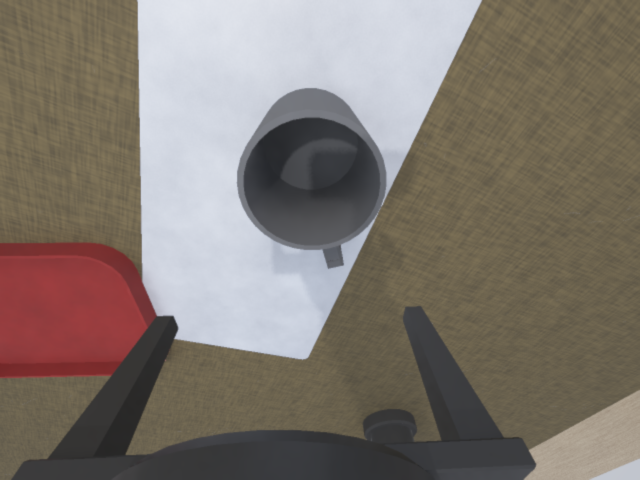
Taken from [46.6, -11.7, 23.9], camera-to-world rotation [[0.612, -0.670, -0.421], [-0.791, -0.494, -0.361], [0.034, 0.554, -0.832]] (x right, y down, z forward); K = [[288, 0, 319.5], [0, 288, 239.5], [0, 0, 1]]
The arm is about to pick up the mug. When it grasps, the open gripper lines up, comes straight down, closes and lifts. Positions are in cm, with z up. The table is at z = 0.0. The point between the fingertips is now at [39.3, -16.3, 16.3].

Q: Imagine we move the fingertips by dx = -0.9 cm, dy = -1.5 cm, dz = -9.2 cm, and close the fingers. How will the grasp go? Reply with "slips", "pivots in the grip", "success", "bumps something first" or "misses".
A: success

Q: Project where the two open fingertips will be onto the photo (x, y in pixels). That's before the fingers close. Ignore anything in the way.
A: [244, 230] and [372, 226]

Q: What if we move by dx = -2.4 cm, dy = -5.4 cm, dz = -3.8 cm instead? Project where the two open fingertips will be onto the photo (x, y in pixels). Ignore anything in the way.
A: [272, 329] and [418, 323]

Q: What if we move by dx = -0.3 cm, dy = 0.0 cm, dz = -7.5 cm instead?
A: [221, 225] and [366, 221]

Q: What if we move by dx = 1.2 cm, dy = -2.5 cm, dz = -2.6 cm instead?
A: [259, 283] and [444, 276]
